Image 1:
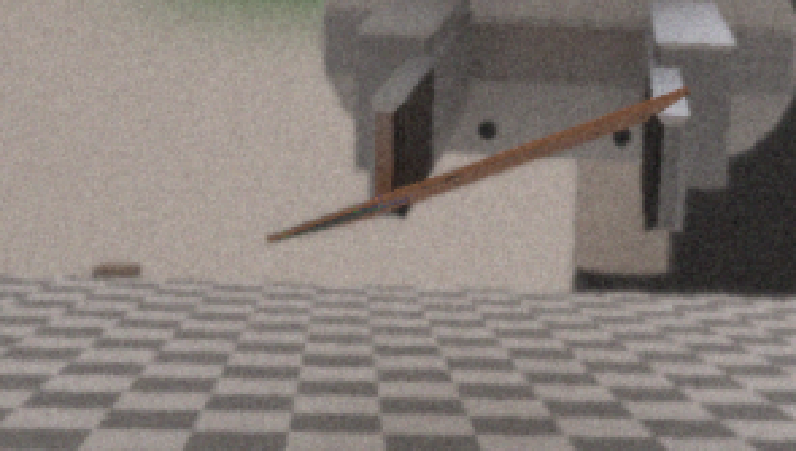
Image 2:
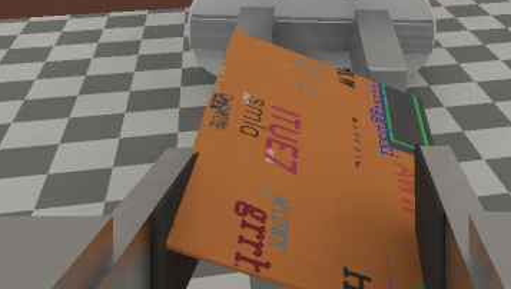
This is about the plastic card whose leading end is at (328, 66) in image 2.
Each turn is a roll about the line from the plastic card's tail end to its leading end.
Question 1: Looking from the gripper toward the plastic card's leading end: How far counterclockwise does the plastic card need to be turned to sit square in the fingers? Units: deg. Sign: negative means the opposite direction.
22
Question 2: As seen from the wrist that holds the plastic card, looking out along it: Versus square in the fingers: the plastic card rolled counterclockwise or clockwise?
clockwise
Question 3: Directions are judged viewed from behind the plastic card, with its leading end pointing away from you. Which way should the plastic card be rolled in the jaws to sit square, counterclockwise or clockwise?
counterclockwise
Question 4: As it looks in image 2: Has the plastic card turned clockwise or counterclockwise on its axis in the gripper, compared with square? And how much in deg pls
clockwise, 22 degrees
